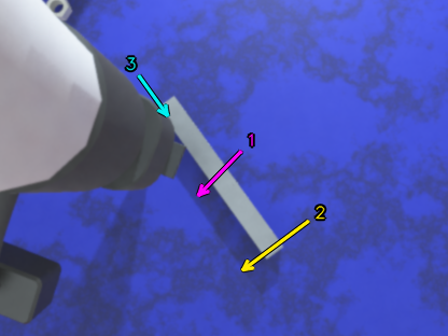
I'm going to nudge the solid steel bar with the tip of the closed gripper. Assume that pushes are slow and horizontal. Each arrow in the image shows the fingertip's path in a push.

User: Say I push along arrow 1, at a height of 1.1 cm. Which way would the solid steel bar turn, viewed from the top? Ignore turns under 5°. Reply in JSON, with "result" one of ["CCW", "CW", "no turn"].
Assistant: {"result": "CCW"}
